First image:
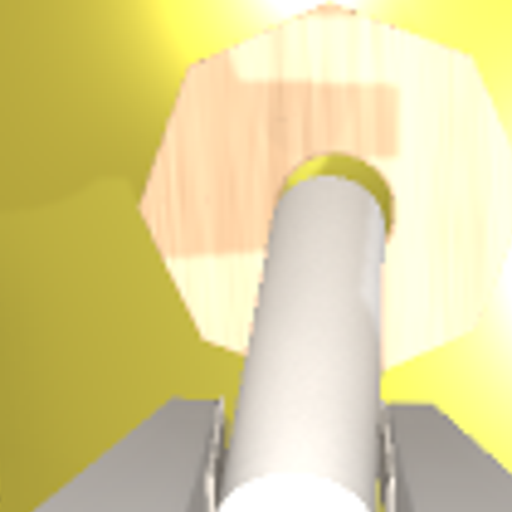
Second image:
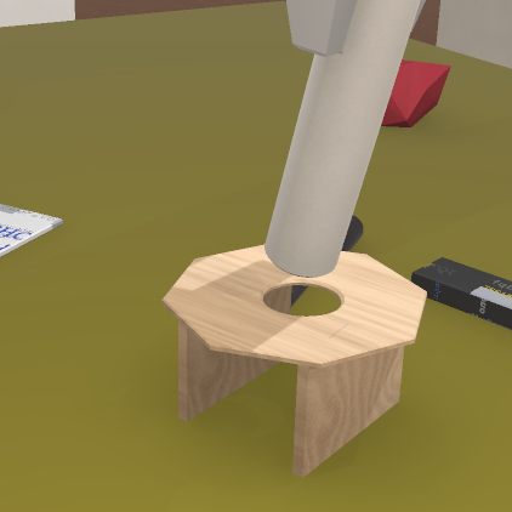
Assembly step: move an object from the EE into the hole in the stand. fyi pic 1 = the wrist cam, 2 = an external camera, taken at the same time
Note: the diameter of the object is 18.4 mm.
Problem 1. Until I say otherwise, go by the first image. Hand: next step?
Swing the object's rear end 3° to the right and 16° toward the top of the picture, pivoting on its tip. Move the object 1 mm to the right. Then slide it straight in.
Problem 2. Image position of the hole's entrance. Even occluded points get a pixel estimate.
[336, 212]
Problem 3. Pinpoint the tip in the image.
[328, 224]
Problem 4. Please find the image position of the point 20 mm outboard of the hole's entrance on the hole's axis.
[338, 236]
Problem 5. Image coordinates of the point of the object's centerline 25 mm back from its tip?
[320, 303]
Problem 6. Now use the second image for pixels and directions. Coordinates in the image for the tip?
[300, 256]
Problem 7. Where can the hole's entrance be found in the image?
[302, 296]
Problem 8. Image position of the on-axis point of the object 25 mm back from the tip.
[324, 173]
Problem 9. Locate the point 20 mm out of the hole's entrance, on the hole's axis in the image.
[306, 224]
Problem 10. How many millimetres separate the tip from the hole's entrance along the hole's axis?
12 mm
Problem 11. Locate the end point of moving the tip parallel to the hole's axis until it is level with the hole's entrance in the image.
[297, 298]
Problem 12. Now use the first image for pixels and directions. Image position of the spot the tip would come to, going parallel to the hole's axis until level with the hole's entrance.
[327, 210]
